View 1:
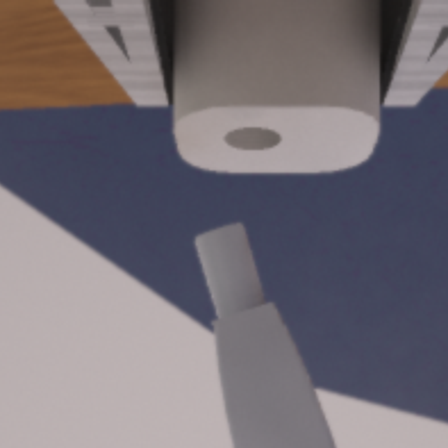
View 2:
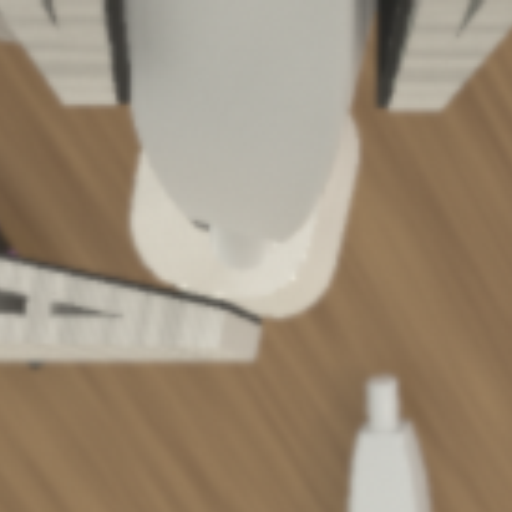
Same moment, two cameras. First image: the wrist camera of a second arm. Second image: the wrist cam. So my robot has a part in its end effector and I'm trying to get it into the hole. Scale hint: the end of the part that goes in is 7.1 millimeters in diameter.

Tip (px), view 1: [218, 230]
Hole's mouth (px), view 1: [252, 139]
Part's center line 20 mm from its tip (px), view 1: [259, 370]
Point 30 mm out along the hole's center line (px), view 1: [252, 372]
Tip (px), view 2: [242, 238]
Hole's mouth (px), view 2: [214, 196]
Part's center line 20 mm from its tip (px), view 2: [247, 144]
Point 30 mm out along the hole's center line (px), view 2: [136, 131]
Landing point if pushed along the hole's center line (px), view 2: [261, 253]
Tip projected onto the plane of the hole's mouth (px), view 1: [218, 158]
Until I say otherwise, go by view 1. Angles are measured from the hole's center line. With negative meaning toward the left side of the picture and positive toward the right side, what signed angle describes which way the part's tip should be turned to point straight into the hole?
+17°
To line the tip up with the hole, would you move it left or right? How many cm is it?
Right, 0.5 cm
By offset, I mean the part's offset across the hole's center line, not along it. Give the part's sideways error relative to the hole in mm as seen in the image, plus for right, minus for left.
-5 mm
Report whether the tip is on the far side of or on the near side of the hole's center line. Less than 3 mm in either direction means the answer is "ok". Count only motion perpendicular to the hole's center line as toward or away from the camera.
Far side
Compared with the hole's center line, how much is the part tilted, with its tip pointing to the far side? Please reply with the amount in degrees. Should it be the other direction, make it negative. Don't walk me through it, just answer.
-11
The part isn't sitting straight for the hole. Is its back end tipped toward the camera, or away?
Away
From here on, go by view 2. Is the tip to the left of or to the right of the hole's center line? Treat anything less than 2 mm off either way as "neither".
Right
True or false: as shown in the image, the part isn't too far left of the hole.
True
